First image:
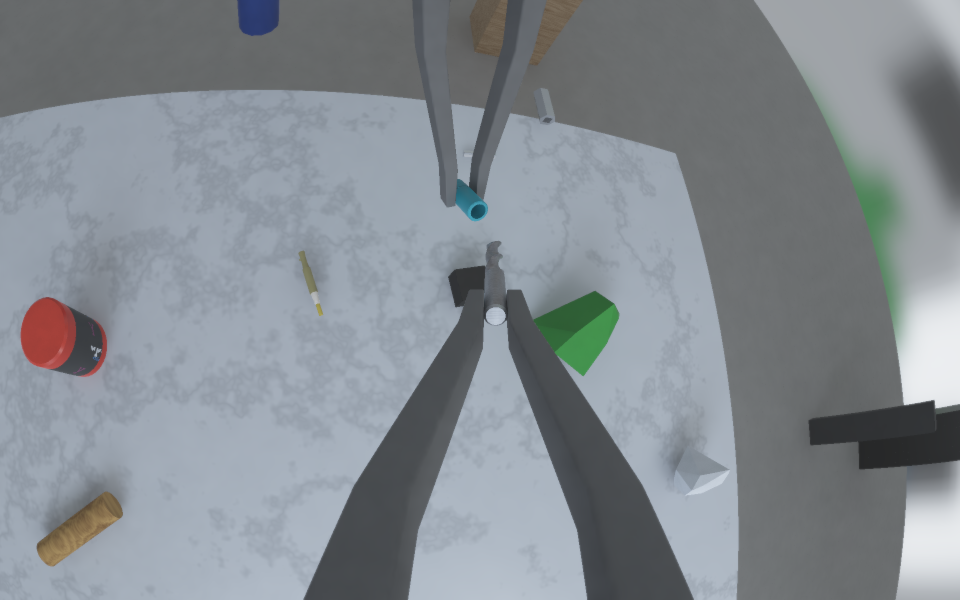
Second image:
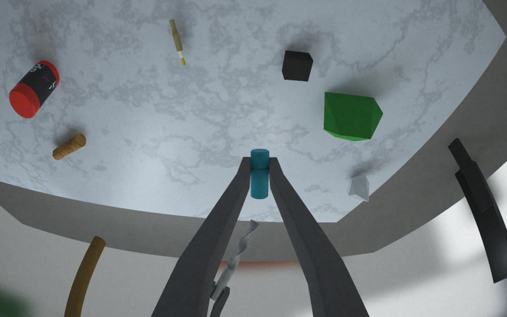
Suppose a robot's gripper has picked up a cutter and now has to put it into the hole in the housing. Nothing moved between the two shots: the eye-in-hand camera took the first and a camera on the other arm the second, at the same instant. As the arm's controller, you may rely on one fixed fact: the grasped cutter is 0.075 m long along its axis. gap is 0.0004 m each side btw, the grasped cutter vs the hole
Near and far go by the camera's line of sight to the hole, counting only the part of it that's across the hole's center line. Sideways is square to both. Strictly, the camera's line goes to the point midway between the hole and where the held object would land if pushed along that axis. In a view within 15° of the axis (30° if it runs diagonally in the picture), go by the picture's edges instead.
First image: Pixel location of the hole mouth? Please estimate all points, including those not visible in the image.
(478,211)

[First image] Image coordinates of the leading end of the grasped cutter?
(493,244)

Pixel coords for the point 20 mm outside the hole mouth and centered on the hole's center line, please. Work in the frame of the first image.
(496,230)

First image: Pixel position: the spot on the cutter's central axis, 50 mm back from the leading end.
(494,285)

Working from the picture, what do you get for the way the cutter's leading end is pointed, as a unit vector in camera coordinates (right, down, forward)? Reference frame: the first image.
[0.03, -0.42, 0.91]

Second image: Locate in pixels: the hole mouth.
(259,195)

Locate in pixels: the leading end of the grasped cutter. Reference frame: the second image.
(255,221)

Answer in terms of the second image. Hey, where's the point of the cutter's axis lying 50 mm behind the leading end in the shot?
(226,275)

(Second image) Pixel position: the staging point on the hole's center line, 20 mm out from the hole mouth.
(259,221)

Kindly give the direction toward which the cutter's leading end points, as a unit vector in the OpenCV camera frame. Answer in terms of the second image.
[0.45, -0.89, 0.03]

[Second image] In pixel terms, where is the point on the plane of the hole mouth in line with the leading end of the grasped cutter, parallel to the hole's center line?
(255,192)

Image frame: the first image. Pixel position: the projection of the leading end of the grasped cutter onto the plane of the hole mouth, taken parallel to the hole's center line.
(473,222)

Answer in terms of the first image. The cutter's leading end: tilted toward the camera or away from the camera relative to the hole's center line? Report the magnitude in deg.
away, 30°

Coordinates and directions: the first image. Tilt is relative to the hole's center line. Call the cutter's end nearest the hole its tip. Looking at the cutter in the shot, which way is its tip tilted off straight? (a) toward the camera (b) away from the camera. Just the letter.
b

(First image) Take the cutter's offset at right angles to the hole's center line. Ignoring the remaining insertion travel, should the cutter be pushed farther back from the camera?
No.

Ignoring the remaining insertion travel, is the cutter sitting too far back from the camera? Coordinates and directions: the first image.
Yes.

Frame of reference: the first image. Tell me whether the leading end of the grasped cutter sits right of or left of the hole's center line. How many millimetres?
left, 5.4 mm

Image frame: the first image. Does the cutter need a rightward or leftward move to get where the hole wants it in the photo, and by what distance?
Rightward, 5.4 mm

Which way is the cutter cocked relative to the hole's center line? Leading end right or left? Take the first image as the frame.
right

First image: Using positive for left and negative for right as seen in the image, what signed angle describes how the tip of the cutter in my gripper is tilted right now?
-10°

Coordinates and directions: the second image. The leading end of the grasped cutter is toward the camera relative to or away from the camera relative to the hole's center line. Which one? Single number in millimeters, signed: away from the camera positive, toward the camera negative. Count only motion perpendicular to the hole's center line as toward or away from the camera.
5.7
